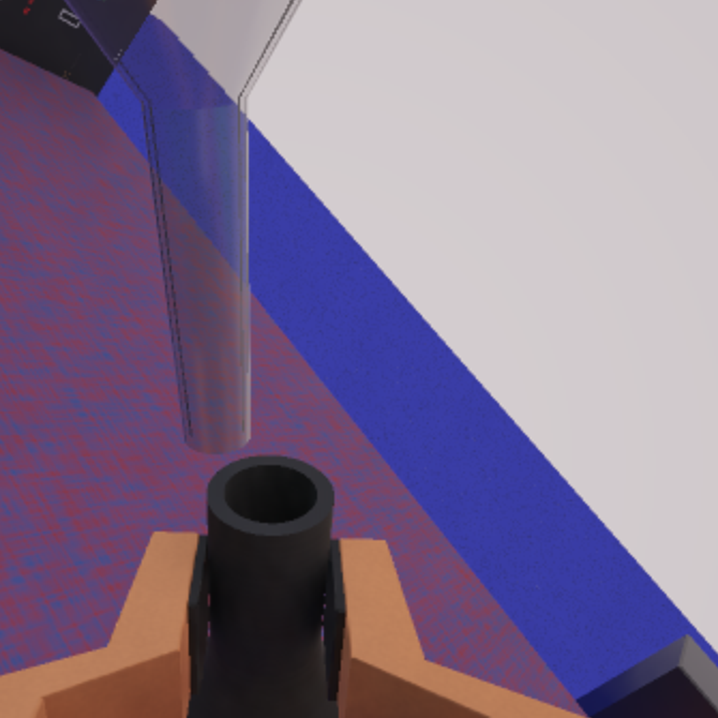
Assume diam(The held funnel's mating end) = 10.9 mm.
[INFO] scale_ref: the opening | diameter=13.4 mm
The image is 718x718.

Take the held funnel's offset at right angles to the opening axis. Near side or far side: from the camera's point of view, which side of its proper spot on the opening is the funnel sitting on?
Near side
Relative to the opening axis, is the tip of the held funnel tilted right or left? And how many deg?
2 deg right
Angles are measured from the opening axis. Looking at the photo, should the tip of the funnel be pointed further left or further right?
It should be pointed further left.
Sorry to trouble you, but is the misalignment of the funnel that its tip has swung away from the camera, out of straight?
No
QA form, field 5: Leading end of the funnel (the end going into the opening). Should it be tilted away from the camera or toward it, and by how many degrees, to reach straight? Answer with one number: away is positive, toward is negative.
2°
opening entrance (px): (270, 492)
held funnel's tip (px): (217, 436)
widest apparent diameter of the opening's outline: 94 px
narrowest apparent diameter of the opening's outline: 59 px
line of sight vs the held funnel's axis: 58 deg
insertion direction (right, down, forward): [-0.01, 0.80, 0.60]
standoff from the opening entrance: 11 mm
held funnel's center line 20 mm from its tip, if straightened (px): (214, 294)
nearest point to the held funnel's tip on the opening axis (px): (272, 428)
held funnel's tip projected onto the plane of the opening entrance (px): (218, 500)
